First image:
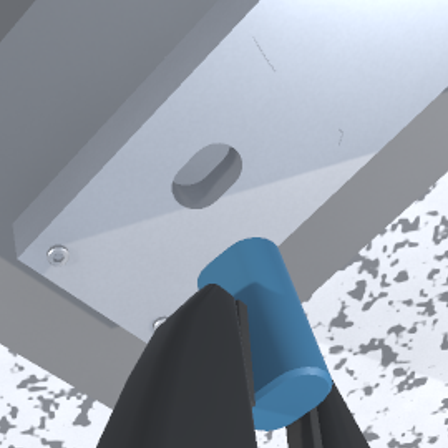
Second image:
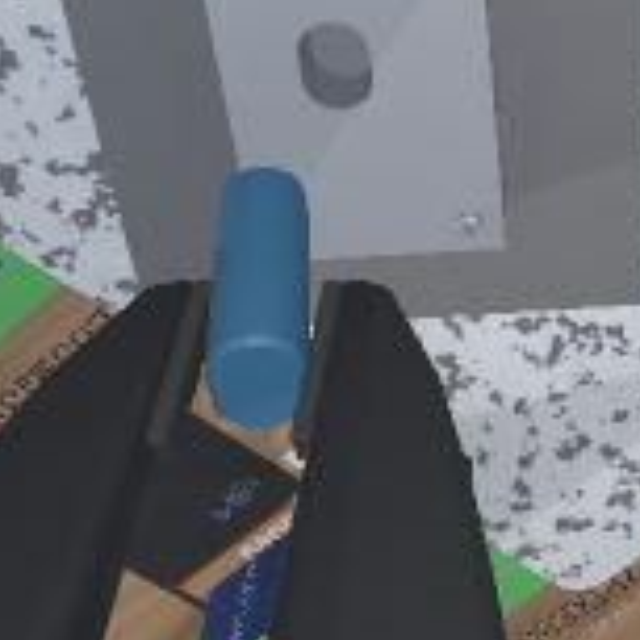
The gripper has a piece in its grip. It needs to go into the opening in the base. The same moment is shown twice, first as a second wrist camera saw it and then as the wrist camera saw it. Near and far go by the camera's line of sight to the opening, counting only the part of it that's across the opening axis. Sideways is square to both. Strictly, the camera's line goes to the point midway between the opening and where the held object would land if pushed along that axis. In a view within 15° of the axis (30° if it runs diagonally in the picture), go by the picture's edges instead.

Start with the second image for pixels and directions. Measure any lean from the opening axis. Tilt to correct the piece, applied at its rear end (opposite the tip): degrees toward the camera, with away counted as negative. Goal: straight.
3°
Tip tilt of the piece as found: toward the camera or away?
As found, the tip is tilted 3° toward the camera.
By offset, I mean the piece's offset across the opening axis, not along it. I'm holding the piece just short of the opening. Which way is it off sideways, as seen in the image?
Left.
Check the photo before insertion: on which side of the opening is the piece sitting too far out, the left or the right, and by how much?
The left, 3.8 mm
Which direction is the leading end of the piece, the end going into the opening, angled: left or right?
left
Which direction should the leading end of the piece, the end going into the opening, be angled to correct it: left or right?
right
